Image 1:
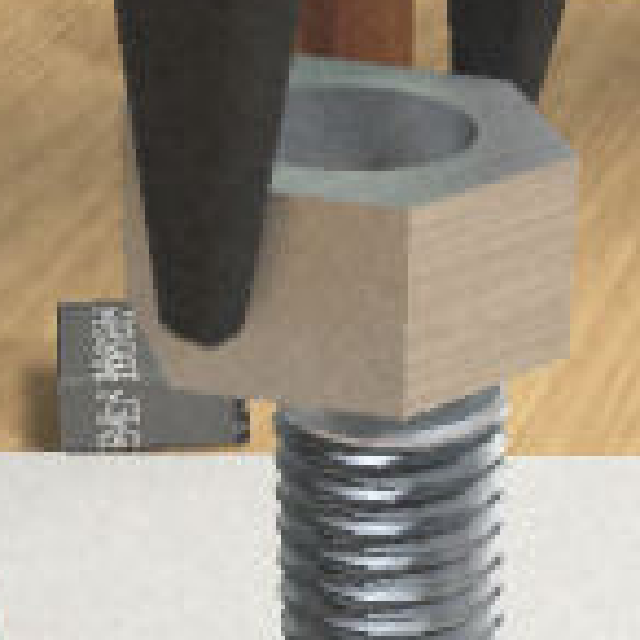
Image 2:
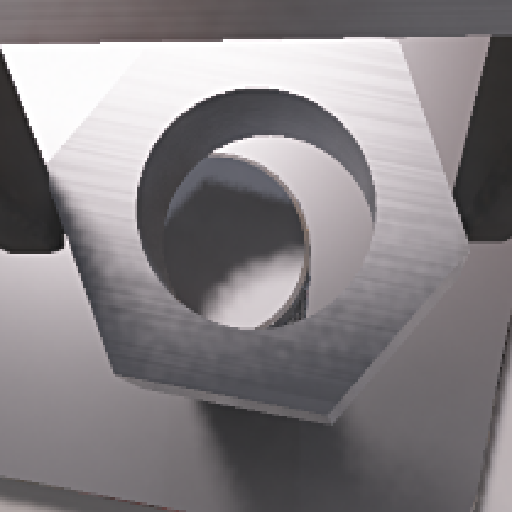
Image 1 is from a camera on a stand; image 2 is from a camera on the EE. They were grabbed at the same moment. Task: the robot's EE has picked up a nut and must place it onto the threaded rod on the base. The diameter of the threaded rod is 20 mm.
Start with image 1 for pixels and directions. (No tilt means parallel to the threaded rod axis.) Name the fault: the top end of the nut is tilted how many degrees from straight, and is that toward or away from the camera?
2 degrees away from the camera

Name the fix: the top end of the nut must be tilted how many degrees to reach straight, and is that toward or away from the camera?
2 degrees toward the camera

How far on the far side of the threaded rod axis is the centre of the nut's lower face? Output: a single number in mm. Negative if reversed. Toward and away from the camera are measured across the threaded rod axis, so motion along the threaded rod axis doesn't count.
-4

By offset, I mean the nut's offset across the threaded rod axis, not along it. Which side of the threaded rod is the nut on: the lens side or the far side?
the lens side
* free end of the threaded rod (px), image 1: (391, 382)
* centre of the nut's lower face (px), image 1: (344, 329)
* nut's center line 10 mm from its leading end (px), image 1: (346, 211)
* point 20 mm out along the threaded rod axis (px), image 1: (389, 155)
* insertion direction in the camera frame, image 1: [-0.04, 0.86, 0.51]
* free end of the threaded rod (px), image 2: (214, 246)
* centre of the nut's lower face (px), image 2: (268, 242)
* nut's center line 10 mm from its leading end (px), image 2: (261, 223)
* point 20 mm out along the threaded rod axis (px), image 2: (203, 207)
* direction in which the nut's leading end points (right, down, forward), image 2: [0.02, 0.00, 1.00]
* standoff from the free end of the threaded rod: 7 mm
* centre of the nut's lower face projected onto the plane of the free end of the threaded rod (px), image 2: (269, 254)
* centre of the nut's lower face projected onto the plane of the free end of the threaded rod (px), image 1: (345, 404)
